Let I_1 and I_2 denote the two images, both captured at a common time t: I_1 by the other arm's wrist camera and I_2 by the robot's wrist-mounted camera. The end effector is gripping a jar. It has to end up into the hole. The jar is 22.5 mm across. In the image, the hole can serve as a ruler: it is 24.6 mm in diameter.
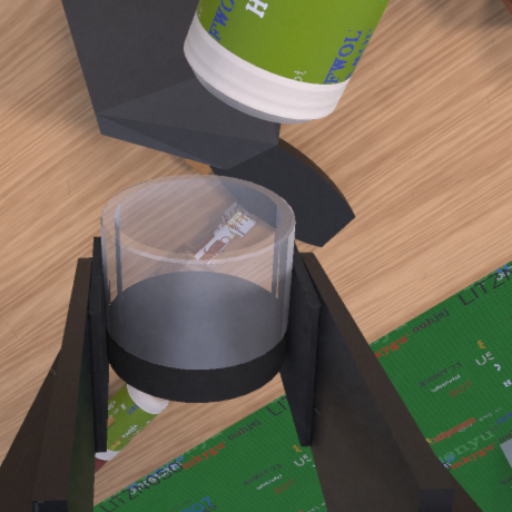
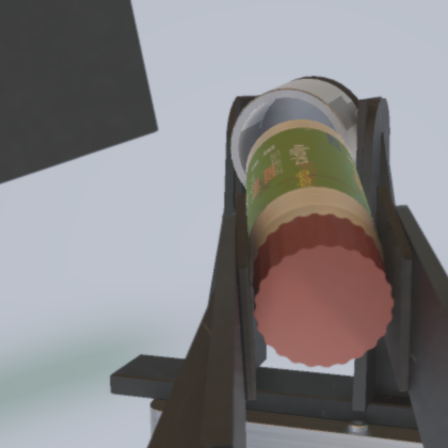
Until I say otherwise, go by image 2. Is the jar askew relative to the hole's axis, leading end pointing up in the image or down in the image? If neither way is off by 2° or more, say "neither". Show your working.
Leading end at (299, 168)
50 mm back along its center line: (318, 276)
If it were straight, that would be at (217, 232)
The difference has a component of 41.4 px down in the image
At about 5.89 px/mm, that's 41.4 / 5.89 = 7.0 mm
Its back end leans asin(7.0 / 50) = 8° that way, so its leading end points up in the image
Final answer: Up
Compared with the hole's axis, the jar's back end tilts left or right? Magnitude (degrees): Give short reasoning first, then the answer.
Leading end at (299, 168)
50 mm back along its center line: (318, 276)
If it were straight, that would be at (217, 232)
The difference has a component of 95.2 px right
At about 5.92 px/mm, that's 95.2 / 5.92 = 16.1 mm
Its back end leans asin(16.1 / 50) = 19° that way, so its leading end points left
Final answer: Right, 19°
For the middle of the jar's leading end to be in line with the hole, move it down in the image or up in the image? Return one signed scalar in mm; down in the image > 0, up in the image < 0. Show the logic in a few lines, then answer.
Leading end at (299, 168), hole at (288, 151)
Gap along the axis ≈ 19.3 mm
Pushed straight in, it lands at (321, 150)
Its miss has a component of 2.4 px up in the image
Scale that way ≈ 4.3 px/mm
Offset = 2.4 / 4.3 = 0.6 mm
Final answer: 0.6
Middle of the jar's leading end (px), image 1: (255, 85)
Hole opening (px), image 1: (197, 213)
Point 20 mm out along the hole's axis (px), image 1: (199, 82)
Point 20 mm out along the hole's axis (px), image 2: (262, 169)
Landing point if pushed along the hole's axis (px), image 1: (249, 211)
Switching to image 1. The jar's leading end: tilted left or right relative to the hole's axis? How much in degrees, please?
Left, 19°
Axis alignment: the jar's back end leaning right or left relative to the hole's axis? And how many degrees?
Right, 19°
